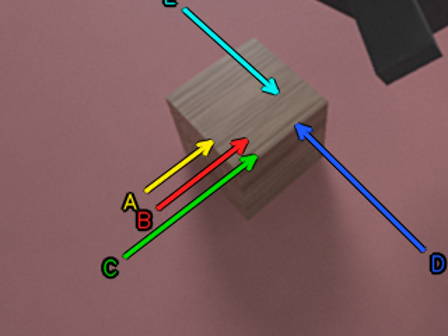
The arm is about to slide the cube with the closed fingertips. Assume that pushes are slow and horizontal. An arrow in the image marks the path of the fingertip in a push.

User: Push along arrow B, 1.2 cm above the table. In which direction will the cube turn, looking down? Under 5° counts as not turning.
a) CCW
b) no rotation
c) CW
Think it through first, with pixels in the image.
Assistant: The push goes from [158, 208] to [245, 141].
In the image, it goes mostly right.
The center of mass is at [250, 128]. Projected to the push's height, it's at [251, 136].
The push's line passes through the center of mass.
Pushing right, through the center of mass, slides it with almost no turn.
Answer: b
